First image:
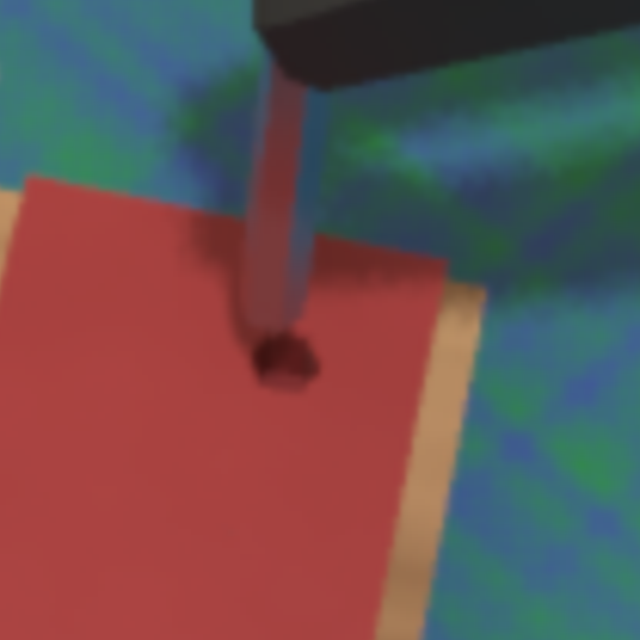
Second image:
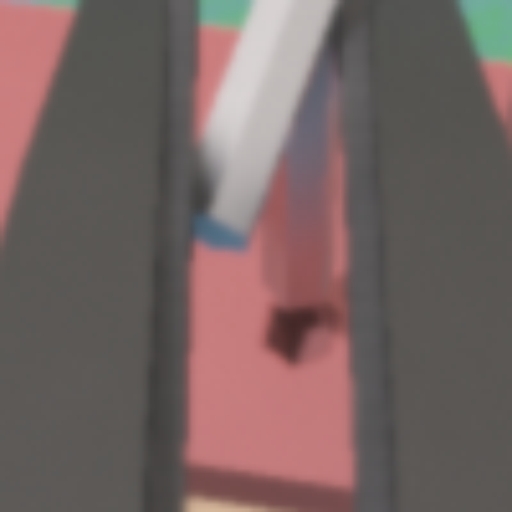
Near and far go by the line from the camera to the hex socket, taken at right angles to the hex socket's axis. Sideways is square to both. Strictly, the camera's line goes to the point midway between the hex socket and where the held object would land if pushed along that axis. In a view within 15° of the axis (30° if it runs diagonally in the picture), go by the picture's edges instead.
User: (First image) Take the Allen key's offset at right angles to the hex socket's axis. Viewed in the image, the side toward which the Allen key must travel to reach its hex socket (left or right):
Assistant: Right

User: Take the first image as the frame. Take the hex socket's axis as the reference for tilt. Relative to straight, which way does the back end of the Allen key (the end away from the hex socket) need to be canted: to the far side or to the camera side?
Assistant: Camera side

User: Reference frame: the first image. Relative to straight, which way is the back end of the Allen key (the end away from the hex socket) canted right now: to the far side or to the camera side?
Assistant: Far side

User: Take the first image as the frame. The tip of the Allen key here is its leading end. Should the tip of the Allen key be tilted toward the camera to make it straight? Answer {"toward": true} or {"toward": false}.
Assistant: {"toward": false}

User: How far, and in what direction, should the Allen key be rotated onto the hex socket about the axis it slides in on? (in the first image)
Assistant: 7 degrees counterclockwise
